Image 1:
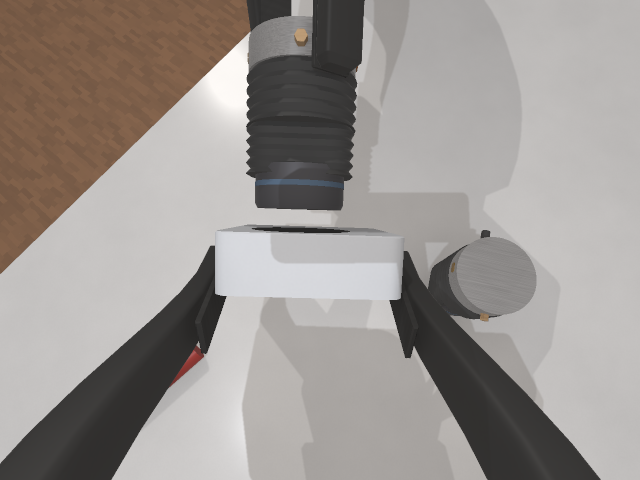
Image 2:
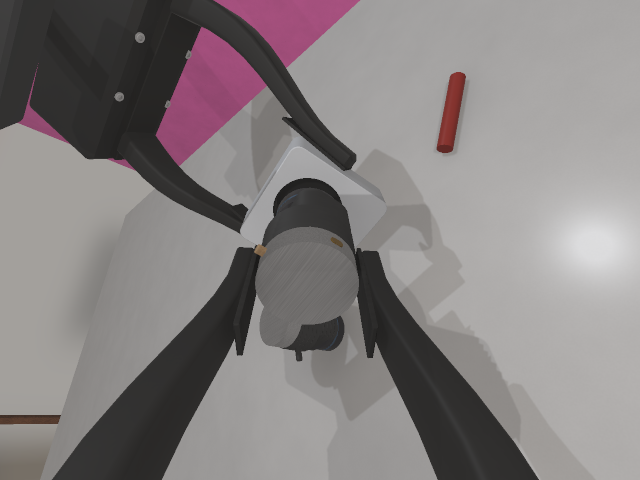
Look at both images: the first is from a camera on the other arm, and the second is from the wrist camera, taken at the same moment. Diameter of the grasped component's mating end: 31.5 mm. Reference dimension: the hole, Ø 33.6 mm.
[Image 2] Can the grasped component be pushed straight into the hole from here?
Yes. It's lined up and straight, so push it straight in.
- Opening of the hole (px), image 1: (301, 229)
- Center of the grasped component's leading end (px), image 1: (299, 209)
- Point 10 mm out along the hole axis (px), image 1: (301, 202)
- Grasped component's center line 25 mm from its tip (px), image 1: (301, 137)
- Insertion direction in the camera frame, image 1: [-0.03, 0.99, 0.11]
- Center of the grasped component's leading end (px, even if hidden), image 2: (308, 216)
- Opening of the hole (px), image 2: (307, 211)
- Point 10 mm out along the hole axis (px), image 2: (307, 220)
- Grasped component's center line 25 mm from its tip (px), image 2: (308, 242)
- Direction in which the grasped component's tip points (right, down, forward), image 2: [-0.01, -0.53, 0.85]
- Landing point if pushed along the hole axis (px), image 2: (308, 210)
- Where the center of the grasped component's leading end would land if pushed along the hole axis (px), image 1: (298, 229)
